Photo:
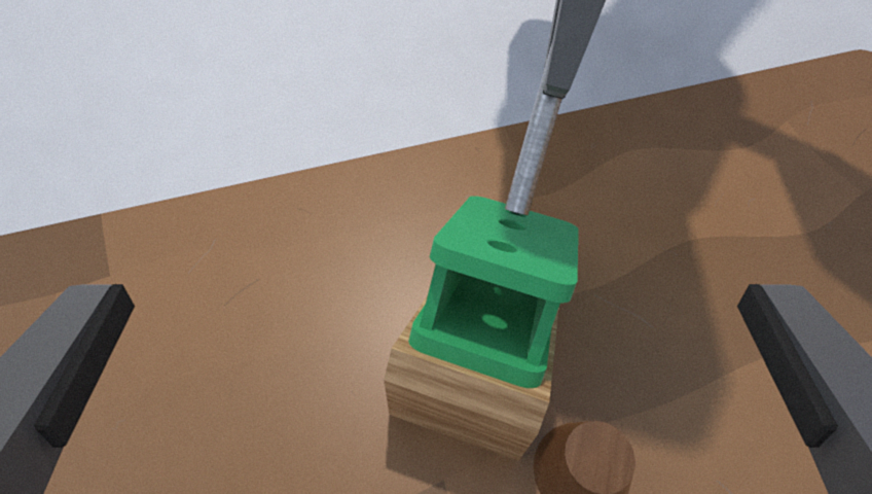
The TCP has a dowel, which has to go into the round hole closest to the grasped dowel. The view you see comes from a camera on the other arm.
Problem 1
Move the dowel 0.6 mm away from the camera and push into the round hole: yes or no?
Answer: No. That move goes the wrong way. Tilt the dowel's tail end 13.9° toward the camera, pivoting on its leading end. Shift the dowel 0.6 mm toward the camera. Then push it straight in.
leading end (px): [515, 214]
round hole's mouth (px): [512, 224]
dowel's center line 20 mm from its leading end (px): [536, 141]
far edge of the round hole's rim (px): [513, 221]
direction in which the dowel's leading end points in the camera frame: [-0.26, 0.96, 0.11]
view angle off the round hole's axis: 74.1°
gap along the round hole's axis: 2.6 mm
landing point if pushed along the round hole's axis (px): [512, 224]
